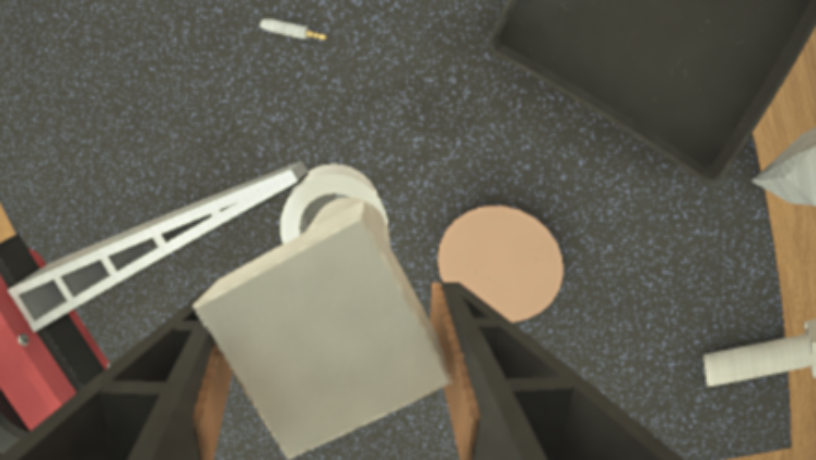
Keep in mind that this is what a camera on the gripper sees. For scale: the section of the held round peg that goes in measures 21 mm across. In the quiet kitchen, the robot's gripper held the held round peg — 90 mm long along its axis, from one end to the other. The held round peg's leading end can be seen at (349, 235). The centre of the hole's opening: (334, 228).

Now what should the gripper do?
Swing the held round peg's tail end 4° right and 2° down in the image, pivoting on its tip. Move the held round peg 4 mm left and 2 mm down in the image. Then slide it straight in.

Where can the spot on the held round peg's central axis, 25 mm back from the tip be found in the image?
(345, 253)

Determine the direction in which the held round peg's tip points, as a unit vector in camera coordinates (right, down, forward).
[0.10, -0.21, 0.97]

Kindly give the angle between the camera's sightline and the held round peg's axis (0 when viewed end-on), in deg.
10

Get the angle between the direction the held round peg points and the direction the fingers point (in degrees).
14

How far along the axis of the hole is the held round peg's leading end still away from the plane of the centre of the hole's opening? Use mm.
Unclear when looking along the axis: about 11 to 31 mm. A look from the side would help.

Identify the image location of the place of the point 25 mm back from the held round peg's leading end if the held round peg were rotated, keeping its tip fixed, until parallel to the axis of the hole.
(352, 257)

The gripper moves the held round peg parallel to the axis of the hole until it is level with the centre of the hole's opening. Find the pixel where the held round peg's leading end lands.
(348, 221)

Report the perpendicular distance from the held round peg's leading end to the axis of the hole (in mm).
5
